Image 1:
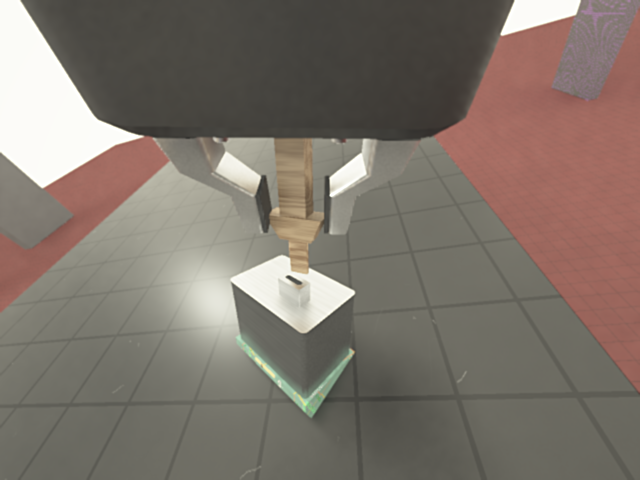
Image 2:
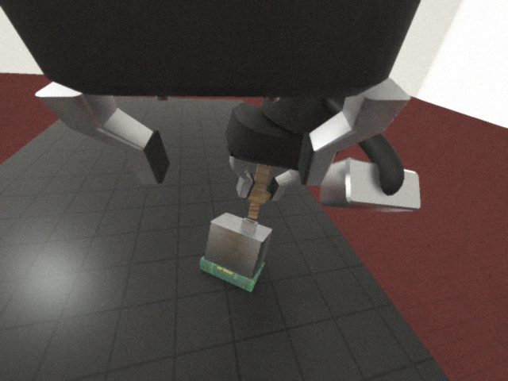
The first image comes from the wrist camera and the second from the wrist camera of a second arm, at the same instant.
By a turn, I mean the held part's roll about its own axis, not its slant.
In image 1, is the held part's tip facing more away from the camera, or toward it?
away
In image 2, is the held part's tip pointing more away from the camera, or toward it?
away
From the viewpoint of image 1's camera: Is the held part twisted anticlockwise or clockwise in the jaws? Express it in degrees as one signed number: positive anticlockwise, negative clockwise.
-21
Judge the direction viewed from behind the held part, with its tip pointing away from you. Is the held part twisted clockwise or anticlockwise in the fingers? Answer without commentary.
clockwise
